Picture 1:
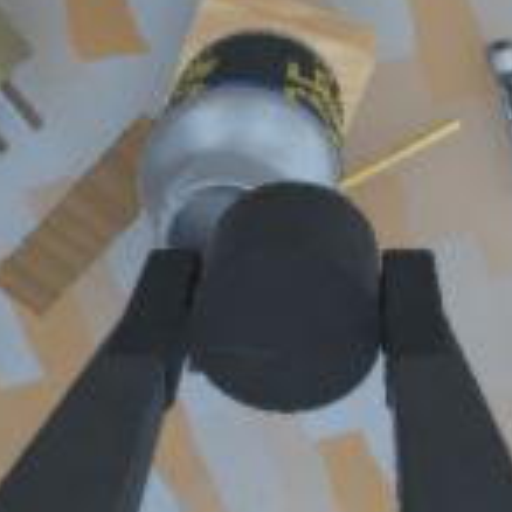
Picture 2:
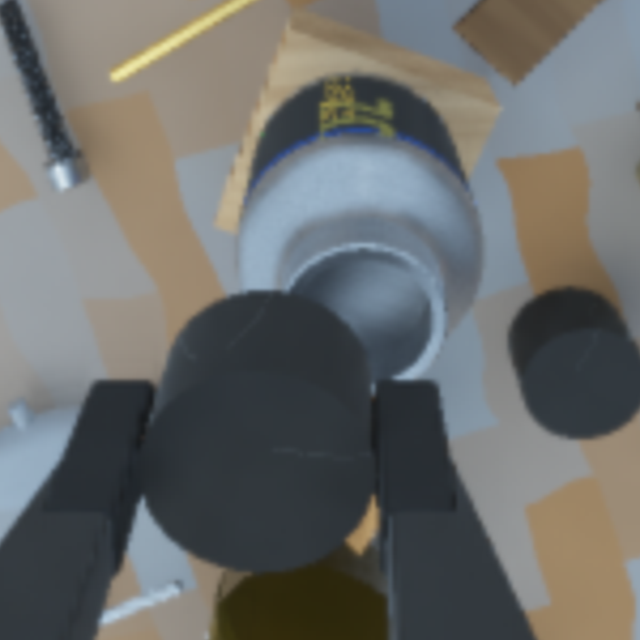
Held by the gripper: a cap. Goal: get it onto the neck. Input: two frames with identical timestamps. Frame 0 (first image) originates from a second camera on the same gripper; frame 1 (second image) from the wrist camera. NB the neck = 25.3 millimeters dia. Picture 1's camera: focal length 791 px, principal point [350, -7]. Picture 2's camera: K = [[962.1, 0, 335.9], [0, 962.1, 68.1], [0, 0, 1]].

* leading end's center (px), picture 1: [294, 255]
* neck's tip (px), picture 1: [223, 244]
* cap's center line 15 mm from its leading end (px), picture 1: [287, 314]
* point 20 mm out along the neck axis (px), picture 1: [204, 318]
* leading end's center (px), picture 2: [268, 381]
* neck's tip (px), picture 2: [363, 323]
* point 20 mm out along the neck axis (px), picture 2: [367, 406]
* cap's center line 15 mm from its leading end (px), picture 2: [259, 452]
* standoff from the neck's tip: 8.9 mm
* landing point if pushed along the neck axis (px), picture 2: [272, 345]
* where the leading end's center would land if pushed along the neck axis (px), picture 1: [297, 225]
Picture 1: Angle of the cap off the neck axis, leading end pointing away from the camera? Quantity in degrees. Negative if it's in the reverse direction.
0
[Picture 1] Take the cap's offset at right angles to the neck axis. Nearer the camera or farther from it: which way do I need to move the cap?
Farther from it.
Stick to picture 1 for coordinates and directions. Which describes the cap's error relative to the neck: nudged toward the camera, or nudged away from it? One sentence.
It's nudged toward the camera.
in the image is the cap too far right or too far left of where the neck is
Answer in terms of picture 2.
too far left
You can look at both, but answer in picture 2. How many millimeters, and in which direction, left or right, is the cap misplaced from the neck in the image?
13.3 mm, left
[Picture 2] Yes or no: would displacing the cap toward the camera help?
Yes
